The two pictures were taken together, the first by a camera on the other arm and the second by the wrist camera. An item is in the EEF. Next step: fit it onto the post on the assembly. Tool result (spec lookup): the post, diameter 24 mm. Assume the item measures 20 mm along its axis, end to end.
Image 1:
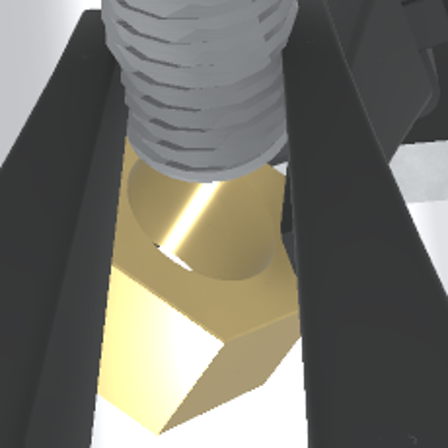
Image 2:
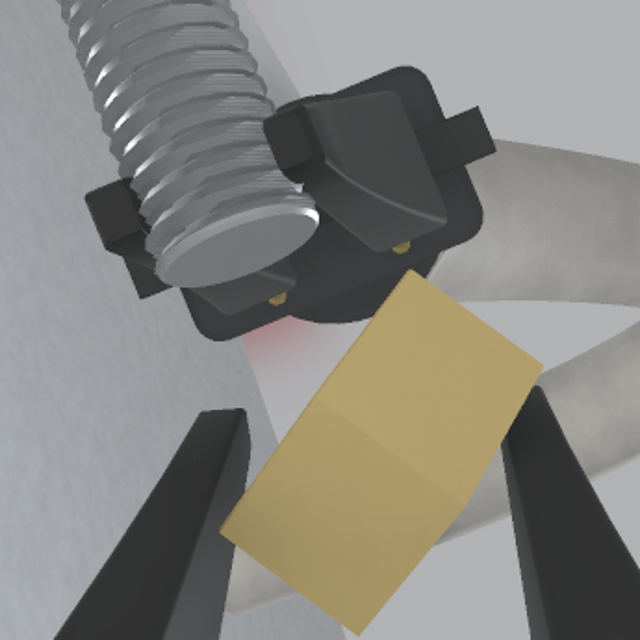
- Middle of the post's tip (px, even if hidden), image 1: (209, 112)
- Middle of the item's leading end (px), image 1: (203, 210)
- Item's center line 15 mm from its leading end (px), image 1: (158, 277)
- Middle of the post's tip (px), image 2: (242, 252)
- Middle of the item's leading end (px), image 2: (318, 396)
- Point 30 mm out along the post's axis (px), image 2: (323, 458)
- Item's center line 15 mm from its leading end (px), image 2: (411, 465)
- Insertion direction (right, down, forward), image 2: [-0.39, -0.88, 0.27]
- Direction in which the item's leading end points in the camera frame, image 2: [-0.81, -0.59, 0.05]
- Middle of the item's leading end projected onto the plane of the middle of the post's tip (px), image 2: (257, 245)
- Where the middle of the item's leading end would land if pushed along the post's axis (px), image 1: (192, 114)
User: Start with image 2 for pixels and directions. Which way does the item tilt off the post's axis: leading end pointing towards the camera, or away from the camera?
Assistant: Towards
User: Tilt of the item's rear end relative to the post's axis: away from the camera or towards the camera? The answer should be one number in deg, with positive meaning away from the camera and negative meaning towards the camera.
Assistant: 7
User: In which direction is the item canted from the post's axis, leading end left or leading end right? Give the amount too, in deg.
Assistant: 32 deg left
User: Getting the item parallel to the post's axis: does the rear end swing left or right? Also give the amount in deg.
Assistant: 32 deg left
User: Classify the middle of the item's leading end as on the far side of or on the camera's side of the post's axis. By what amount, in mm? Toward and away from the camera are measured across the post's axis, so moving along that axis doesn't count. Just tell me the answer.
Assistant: 0 mm
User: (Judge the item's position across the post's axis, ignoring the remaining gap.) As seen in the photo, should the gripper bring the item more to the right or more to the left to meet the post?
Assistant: It should bring it more to the left.
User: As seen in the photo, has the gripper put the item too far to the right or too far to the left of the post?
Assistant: It has put it too far to the right.
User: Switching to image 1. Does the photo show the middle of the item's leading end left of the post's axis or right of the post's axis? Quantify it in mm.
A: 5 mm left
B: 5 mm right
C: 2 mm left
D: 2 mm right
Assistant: C
